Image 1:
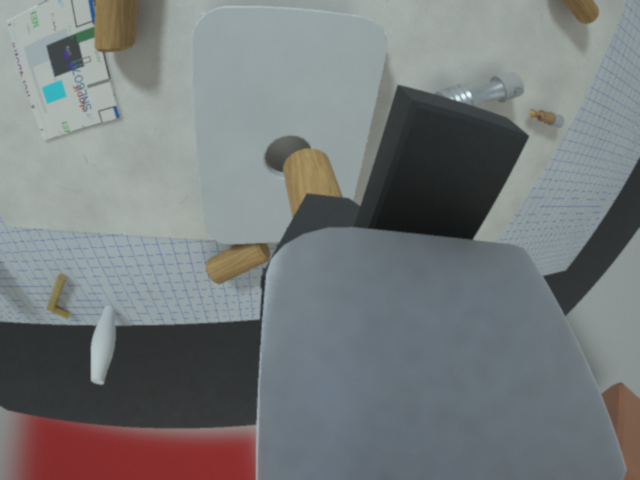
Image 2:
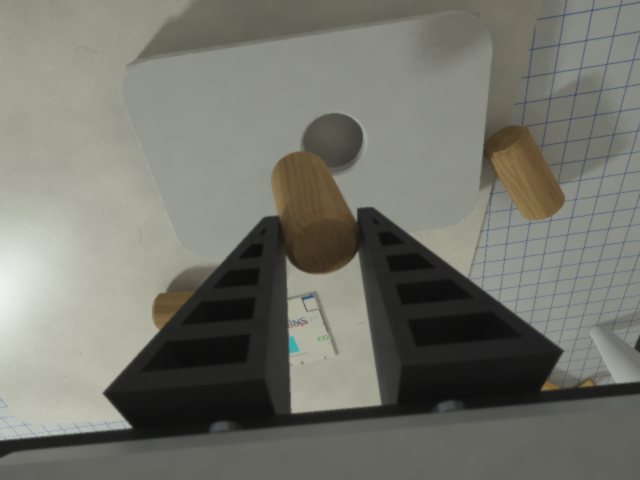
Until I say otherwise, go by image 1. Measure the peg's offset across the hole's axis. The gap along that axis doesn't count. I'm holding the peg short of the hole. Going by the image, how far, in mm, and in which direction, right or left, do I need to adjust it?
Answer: 7 mm, left

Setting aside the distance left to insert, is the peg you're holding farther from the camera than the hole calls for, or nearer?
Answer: Nearer

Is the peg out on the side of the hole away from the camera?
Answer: No

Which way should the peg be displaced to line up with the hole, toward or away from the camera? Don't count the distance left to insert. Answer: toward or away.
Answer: away

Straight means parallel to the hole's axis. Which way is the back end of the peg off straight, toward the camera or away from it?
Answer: Away from the camera, by 7.9°.
